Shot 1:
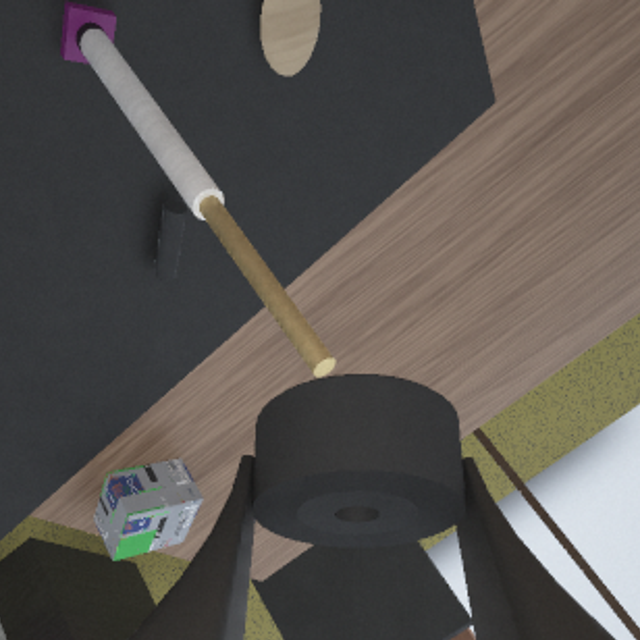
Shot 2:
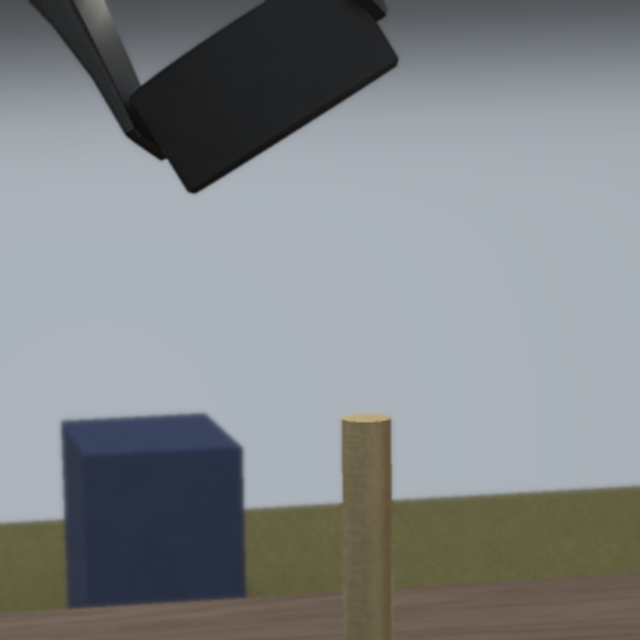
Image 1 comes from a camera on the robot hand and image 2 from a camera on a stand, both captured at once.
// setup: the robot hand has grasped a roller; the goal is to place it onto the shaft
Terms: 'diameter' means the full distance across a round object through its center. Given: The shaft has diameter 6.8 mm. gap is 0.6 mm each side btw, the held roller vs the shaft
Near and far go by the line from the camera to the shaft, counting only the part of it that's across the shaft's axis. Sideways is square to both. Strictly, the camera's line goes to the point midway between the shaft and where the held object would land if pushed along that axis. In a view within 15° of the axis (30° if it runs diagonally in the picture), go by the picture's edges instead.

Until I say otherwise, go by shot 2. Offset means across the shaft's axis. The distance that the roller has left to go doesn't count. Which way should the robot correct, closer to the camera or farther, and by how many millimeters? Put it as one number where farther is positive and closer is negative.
-38.2 mm
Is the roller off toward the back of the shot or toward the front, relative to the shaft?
Toward the back
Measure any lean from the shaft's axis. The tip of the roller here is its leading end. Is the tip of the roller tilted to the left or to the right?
The tip is tilted to the right.
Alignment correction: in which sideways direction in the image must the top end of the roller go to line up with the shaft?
Right
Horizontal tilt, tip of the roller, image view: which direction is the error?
Right
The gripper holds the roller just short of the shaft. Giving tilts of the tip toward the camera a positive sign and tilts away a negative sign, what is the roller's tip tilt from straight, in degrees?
+2°
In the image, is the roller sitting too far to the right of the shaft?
No
